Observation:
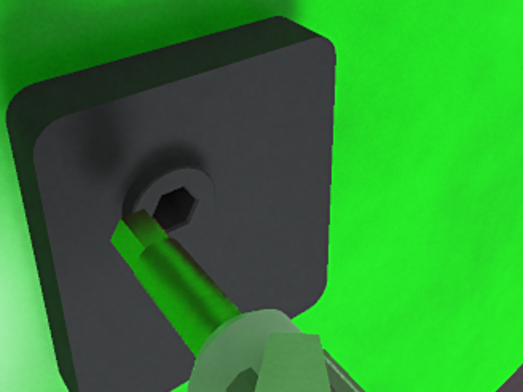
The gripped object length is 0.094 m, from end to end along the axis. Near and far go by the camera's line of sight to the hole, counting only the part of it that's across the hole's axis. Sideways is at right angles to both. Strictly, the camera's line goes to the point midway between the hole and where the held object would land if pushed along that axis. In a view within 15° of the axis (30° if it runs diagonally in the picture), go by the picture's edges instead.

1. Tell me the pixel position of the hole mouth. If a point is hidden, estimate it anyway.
(175, 209)
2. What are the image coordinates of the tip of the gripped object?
(132, 228)
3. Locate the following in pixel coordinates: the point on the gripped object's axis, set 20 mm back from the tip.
(187, 296)
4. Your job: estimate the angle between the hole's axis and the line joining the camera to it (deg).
45
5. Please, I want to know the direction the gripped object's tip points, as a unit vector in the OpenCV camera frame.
[-0.61, -0.39, 0.69]
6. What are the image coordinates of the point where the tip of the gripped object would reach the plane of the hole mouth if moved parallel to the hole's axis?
(119, 213)
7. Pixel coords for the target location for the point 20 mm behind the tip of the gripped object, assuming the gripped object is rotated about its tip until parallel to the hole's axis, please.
(186, 293)
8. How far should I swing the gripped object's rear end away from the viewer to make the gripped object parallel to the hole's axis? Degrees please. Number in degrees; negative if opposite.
-2
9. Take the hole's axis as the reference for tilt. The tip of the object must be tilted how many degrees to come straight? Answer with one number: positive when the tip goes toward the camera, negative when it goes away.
-2°
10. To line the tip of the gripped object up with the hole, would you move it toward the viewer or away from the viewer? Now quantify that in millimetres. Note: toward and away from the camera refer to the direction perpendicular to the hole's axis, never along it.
9.4 mm away
